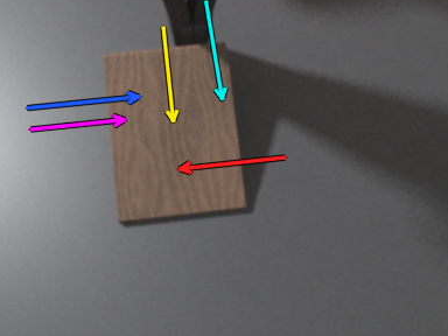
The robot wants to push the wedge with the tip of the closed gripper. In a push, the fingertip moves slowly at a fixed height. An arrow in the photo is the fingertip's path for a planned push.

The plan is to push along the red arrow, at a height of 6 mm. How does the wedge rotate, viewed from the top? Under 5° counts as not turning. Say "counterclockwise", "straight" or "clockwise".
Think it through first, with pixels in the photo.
The push goes from (284, 157) to (180, 168).
In the photo, it goes mostly left.
The center of mass is at (172, 117).
The push's line passes below the center of mass.
Pushing left, below the center of mass, turns it clockwise.
Answer: clockwise
